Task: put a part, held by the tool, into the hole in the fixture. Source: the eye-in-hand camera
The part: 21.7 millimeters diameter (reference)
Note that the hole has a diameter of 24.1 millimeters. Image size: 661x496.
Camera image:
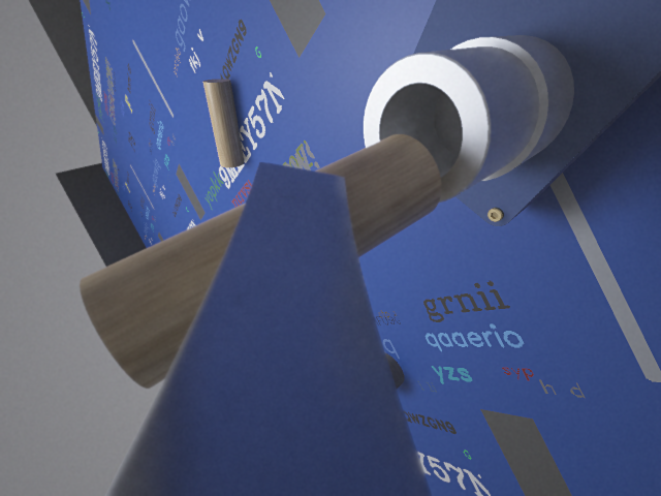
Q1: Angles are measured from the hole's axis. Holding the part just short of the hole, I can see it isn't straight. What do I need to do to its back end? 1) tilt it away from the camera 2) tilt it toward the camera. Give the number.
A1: 2

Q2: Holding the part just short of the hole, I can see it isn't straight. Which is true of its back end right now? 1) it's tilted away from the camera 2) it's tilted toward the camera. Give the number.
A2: 1

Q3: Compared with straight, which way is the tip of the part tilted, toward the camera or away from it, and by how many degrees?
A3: Toward the camera, 11°

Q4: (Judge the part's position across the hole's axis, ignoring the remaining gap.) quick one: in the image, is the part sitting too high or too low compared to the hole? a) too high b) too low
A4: b

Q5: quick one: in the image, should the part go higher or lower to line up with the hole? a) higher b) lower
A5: a

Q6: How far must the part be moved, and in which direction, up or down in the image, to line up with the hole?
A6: 8.5 mm up

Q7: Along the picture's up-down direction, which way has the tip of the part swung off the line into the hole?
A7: Upward

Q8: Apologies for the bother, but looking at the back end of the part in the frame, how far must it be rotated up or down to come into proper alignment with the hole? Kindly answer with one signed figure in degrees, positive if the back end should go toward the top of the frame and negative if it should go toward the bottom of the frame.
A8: +4°

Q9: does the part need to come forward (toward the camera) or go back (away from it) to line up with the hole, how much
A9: forward, 3.2 mm

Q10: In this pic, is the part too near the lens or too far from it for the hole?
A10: Too far

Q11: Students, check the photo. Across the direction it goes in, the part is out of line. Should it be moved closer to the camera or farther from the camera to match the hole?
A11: Closer
